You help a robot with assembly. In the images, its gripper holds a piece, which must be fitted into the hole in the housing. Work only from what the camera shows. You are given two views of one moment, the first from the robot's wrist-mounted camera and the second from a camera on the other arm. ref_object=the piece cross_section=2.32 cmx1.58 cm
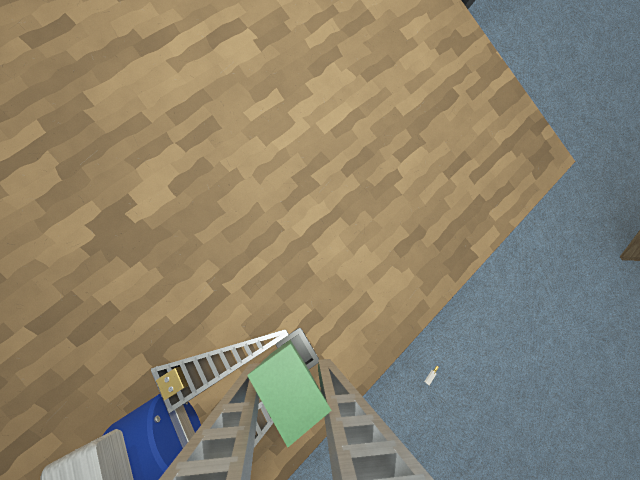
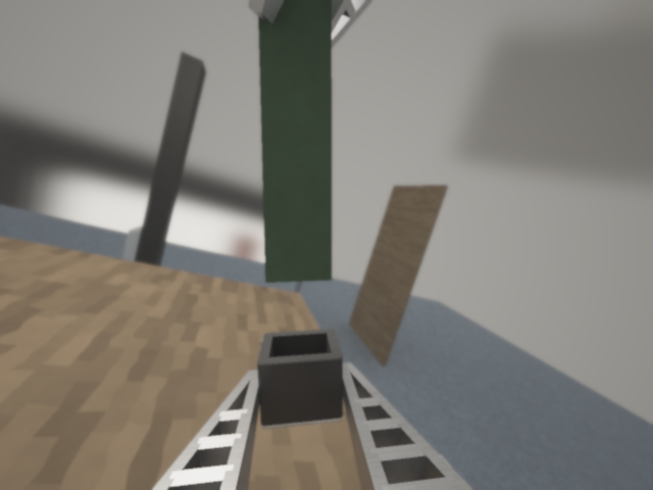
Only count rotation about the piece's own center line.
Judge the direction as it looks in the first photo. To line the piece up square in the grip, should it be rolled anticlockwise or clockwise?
Clockwise

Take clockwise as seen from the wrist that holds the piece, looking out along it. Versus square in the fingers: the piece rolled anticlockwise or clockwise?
Anticlockwise

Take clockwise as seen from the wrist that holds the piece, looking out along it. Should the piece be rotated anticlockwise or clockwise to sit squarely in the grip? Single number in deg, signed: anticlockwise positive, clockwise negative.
-31.9

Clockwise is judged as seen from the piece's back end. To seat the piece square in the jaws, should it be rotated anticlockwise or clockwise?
Clockwise
